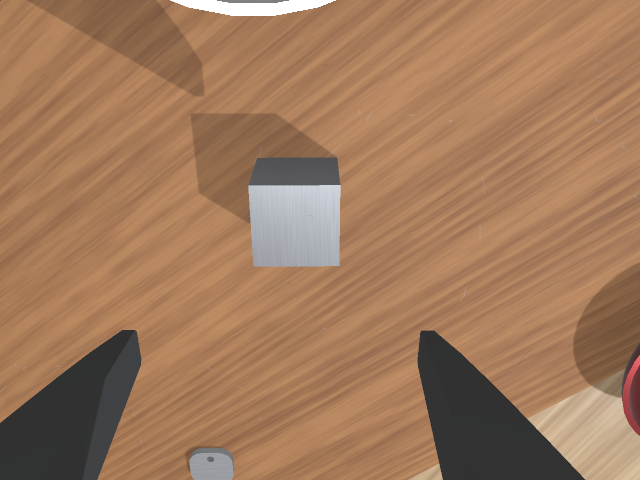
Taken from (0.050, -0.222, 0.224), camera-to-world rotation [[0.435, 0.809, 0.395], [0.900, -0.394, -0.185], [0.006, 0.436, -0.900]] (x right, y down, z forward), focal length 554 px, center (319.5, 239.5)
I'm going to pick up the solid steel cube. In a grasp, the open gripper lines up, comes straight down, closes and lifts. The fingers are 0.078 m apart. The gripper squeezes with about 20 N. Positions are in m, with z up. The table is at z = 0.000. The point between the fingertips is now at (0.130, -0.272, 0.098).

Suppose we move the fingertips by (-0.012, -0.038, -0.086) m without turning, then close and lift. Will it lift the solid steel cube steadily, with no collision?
No.

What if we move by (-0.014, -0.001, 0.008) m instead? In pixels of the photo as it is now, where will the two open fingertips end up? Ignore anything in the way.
(96, 324) and (401, 324)
